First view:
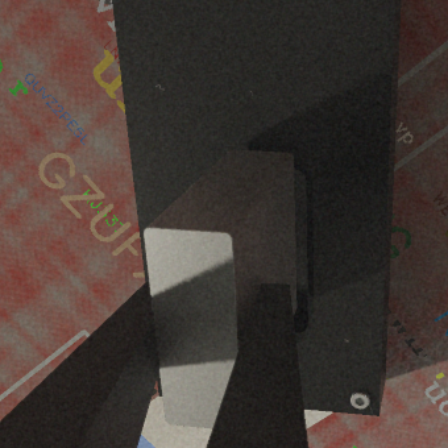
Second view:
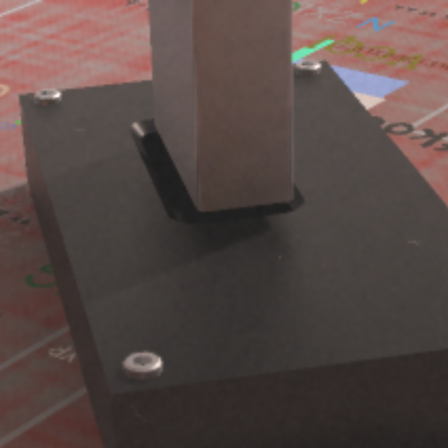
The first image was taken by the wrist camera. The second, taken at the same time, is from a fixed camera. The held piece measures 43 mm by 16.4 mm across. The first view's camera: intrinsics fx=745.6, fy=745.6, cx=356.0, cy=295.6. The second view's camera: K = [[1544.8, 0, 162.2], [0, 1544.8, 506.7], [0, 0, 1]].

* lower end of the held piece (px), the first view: (263, 234)
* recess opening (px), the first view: (268, 256)
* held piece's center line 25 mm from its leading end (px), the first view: (237, 274)
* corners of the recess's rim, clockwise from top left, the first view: (225, 167), (304, 172), (306, 337), (235, 331)
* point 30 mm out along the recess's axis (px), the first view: (237, 307)
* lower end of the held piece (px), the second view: (219, 159)
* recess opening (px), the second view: (212, 163)
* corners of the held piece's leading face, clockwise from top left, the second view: (153, 122), (238, 112), (294, 201), (198, 213)
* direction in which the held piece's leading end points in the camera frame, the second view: [0.05, 0.82, 0.57]
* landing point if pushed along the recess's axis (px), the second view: (220, 179)
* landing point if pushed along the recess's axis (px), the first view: (267, 228)
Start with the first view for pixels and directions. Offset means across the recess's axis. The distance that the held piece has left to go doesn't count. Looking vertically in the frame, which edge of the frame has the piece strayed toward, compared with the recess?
The top edge
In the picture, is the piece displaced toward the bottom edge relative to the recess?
No
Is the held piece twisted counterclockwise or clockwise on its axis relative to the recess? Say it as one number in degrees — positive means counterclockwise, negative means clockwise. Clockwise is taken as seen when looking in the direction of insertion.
0
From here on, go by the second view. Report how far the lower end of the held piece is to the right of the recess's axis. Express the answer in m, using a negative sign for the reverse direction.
0.001
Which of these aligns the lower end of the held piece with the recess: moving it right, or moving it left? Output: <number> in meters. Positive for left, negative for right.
0.001
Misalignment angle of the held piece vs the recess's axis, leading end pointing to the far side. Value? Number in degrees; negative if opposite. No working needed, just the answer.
0
